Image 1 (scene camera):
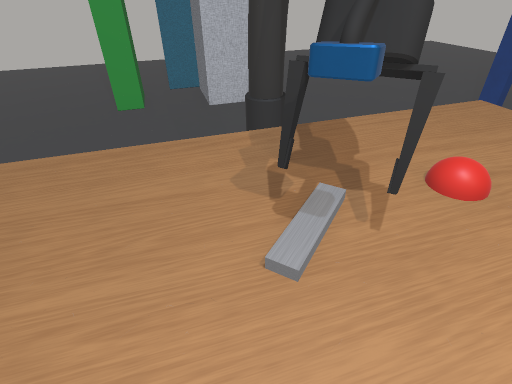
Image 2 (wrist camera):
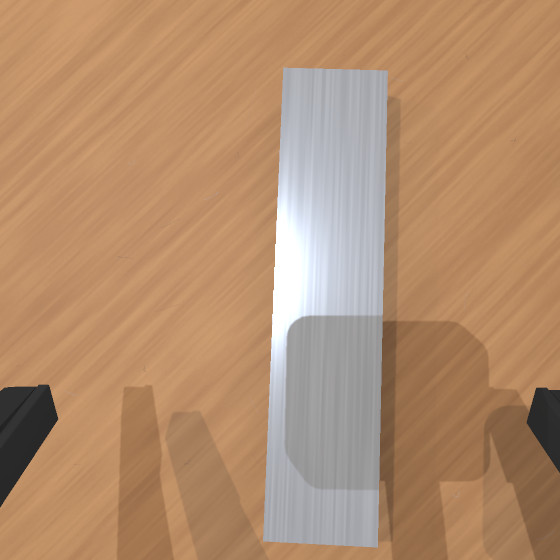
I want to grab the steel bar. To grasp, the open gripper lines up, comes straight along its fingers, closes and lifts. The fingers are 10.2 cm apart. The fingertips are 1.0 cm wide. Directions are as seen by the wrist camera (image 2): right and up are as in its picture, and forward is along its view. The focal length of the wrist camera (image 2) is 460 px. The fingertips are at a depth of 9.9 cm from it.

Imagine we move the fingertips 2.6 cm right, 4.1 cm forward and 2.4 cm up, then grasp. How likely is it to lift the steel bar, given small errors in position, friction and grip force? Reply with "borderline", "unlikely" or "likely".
likely

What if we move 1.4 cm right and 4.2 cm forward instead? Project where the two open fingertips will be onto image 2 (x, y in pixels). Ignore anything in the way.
(166, 365) and (500, 367)

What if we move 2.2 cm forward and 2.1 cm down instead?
(95, 456) and (483, 460)

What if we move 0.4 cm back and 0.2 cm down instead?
(44, 416) and (541, 420)

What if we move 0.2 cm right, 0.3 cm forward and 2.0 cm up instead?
(68, 308) and (529, 309)
